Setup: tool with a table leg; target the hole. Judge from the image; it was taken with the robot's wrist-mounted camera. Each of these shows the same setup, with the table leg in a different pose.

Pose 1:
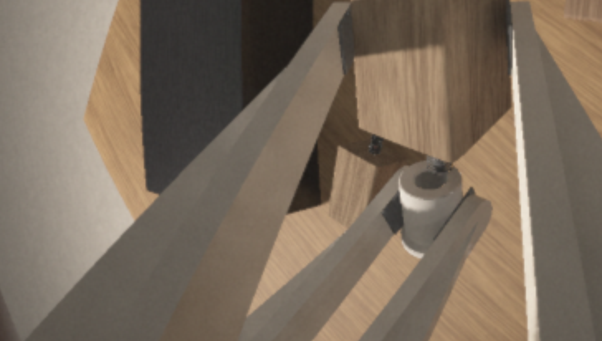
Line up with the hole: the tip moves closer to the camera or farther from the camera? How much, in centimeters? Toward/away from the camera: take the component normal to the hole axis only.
Closer, 0.43 cm
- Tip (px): (440, 167)
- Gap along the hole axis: 0.06 cm

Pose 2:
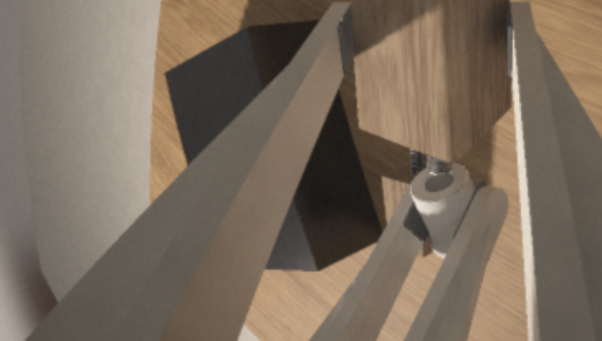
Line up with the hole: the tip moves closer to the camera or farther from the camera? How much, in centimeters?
Closer, 0.07 cm
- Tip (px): (440, 167)
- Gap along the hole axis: 0.38 cm

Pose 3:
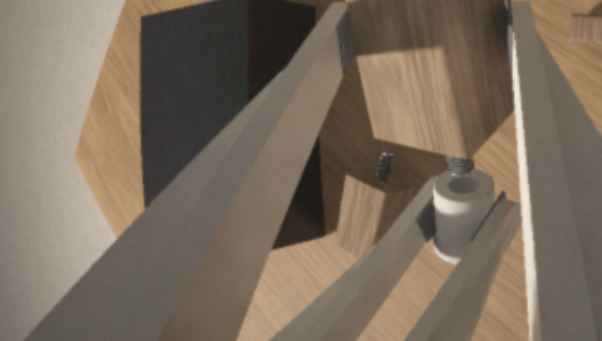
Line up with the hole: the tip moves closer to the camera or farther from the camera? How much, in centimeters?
Farther, 0.18 cm
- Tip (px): (462, 168)
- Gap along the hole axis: 0.68 cm

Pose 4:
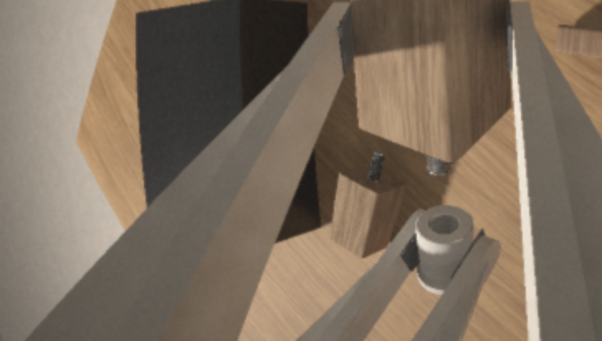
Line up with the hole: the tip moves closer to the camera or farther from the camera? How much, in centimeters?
0.00 cm
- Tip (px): (440, 167)
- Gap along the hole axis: 2.35 cm

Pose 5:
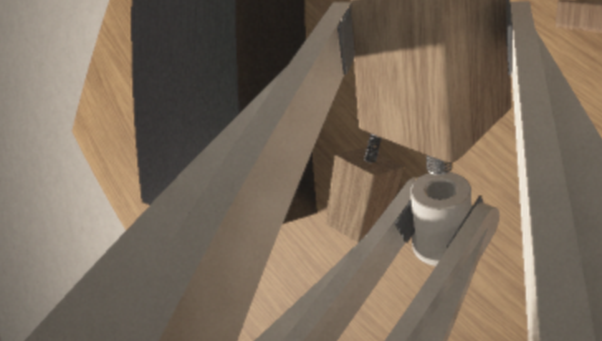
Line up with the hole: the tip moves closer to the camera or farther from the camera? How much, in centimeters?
Farther, 0.02 cm
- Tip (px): (440, 167)
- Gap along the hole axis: 0.86 cm

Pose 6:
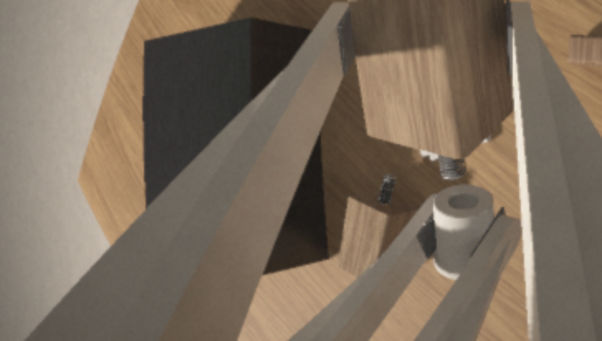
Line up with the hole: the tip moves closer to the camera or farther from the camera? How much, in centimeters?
Farther, 0.30 cm
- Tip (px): (454, 172)
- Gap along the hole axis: 1.23 cm

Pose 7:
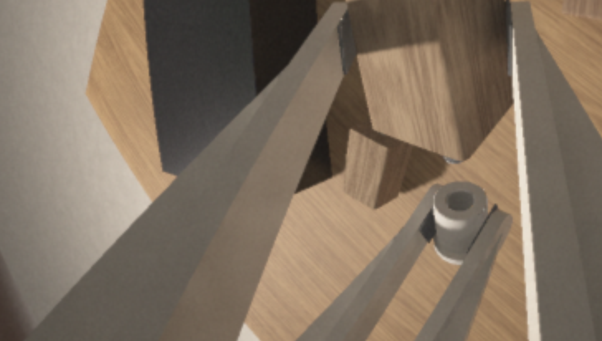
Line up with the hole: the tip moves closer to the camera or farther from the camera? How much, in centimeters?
Farther, 0.42 cm
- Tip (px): (456, 155)
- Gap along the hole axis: 2.58 cm

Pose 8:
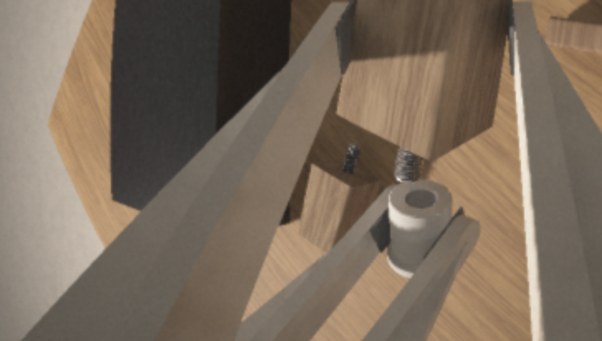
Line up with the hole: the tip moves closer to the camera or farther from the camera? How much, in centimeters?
Closer, 0.10 cm
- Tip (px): (407, 176)
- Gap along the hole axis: 0.69 cm
